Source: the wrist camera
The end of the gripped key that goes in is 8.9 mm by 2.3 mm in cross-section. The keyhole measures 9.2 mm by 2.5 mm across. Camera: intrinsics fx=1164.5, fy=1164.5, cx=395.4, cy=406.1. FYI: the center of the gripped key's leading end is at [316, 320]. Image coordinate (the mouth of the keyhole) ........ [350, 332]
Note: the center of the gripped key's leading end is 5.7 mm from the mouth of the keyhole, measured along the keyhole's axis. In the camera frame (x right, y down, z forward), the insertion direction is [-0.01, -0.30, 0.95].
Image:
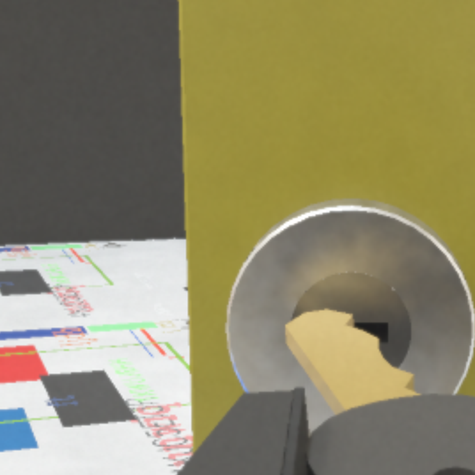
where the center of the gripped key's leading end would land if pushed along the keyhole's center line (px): [318, 309]

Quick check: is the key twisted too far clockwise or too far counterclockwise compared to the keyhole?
counterclockwise

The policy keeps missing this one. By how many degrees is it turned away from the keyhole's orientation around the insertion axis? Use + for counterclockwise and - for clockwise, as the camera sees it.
5°
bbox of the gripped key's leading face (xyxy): [304, 309, 327, 330]
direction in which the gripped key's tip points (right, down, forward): [-0.32, -0.40, 0.86]

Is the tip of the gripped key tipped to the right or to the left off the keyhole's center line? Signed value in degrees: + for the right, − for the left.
-18

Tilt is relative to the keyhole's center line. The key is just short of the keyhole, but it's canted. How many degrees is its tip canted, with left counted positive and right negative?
+18°

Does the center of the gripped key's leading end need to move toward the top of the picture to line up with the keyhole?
no

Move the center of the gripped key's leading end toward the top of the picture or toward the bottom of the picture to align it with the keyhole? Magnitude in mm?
2.9 mm down

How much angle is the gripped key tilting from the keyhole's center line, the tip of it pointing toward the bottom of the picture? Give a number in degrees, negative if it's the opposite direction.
-7

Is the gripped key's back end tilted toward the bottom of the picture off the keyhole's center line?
yes
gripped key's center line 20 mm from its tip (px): [367, 384]
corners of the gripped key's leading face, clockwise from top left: [304, 312], [326, 309], [327, 327], [306, 330]
